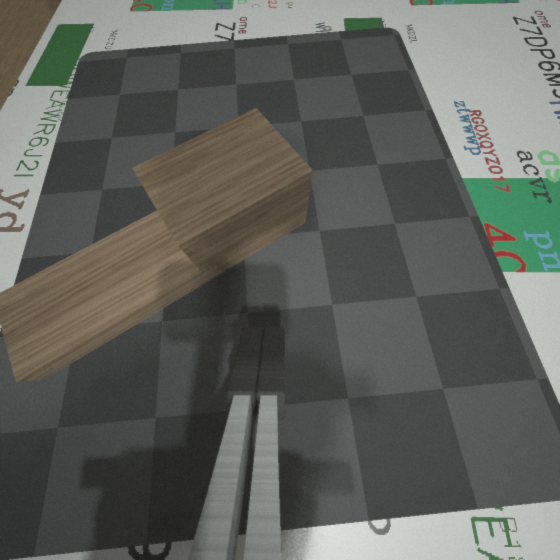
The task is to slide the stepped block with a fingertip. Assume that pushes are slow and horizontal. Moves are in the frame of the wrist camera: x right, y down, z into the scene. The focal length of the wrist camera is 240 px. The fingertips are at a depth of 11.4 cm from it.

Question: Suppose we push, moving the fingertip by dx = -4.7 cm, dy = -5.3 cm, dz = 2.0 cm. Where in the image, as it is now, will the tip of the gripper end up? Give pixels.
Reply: (181, 235)

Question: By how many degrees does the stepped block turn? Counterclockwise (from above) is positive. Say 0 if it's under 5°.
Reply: -24

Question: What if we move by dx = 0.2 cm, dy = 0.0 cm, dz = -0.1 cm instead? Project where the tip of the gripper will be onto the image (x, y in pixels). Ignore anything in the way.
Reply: (269, 340)

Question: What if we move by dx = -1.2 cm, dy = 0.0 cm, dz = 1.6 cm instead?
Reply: (244, 332)

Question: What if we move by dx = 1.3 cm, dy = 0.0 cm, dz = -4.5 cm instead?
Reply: (299, 378)
